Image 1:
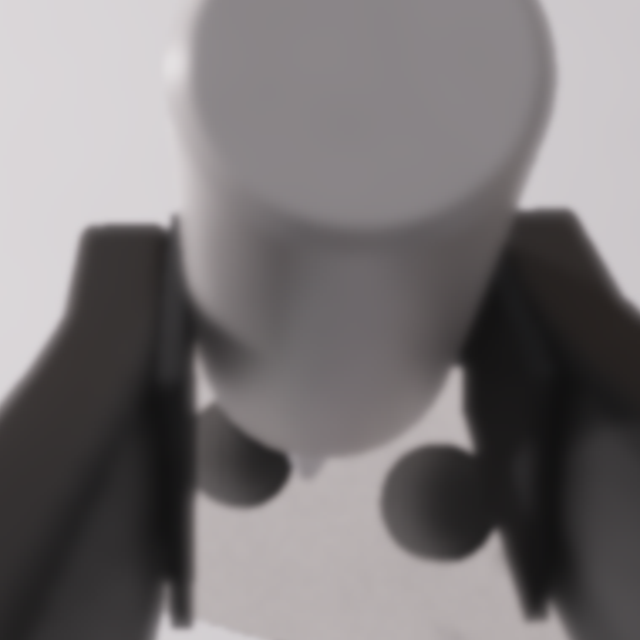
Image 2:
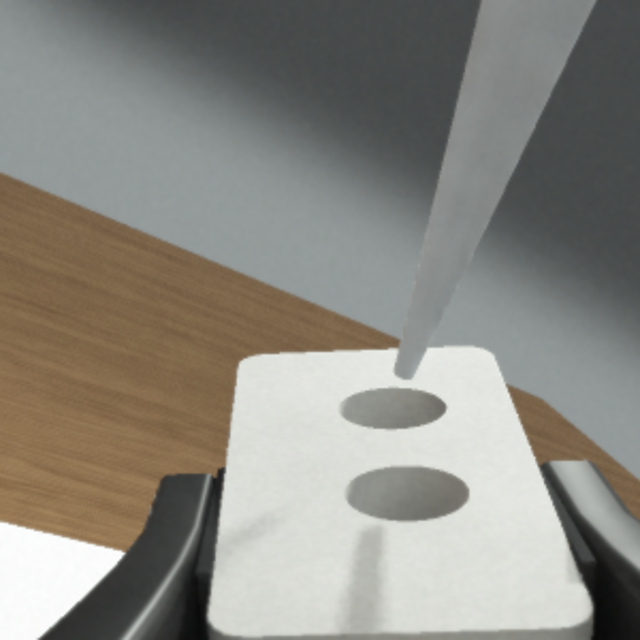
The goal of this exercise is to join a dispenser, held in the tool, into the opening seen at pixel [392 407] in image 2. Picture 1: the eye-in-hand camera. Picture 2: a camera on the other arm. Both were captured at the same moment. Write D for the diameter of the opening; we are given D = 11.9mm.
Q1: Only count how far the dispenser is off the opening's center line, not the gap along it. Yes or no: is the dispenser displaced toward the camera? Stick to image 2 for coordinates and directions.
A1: Yes
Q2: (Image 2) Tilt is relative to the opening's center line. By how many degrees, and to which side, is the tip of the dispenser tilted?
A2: 16° to the left
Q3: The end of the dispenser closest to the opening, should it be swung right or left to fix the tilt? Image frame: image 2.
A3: It should be swung right.
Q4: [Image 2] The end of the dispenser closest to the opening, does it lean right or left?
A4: It leans left.
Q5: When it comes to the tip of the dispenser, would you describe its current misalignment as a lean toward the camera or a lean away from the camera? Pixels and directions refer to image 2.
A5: Away
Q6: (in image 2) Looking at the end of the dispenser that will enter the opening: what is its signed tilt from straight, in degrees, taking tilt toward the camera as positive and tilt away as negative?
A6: -13°
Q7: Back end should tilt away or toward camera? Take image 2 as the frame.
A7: away
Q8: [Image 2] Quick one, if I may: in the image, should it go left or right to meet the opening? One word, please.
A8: left
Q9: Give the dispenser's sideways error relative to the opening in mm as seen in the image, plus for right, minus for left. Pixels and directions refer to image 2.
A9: +1 mm
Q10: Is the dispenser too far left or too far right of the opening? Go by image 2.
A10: right
